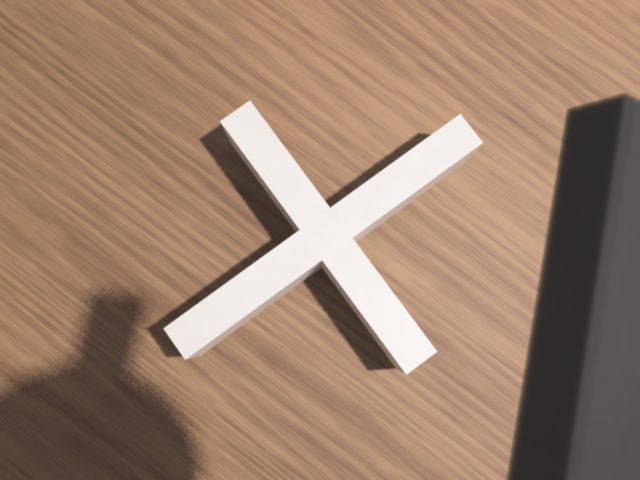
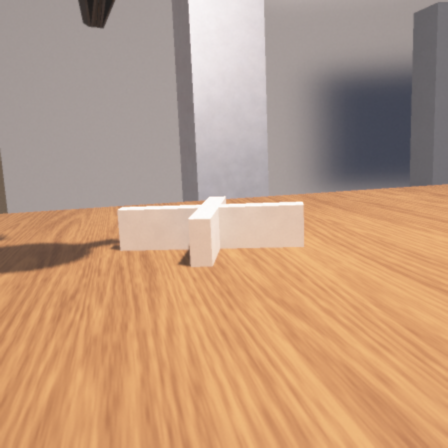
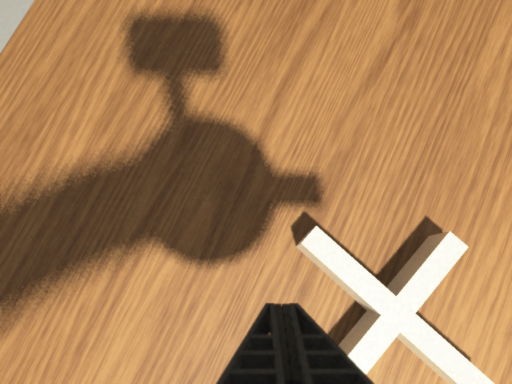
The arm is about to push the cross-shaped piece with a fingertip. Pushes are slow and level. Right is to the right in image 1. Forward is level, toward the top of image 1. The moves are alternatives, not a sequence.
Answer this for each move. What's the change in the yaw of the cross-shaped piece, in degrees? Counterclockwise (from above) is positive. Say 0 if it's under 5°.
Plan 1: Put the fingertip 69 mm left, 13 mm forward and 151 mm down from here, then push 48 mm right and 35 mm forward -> 0
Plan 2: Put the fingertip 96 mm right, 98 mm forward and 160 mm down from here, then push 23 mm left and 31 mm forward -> 17
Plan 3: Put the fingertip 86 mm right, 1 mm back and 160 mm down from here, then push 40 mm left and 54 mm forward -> 0
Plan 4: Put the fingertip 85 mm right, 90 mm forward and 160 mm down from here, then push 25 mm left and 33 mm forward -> 20
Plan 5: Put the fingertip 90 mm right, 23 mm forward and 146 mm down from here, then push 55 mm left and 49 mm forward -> -12
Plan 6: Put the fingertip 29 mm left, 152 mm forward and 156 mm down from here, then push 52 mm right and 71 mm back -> 0
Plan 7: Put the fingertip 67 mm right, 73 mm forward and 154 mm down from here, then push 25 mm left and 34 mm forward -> 20
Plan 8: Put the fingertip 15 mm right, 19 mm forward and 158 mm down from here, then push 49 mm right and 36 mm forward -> 34
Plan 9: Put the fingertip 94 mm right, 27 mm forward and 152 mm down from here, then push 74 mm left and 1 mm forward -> -33
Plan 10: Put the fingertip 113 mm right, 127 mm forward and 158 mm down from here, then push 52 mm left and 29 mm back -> 0
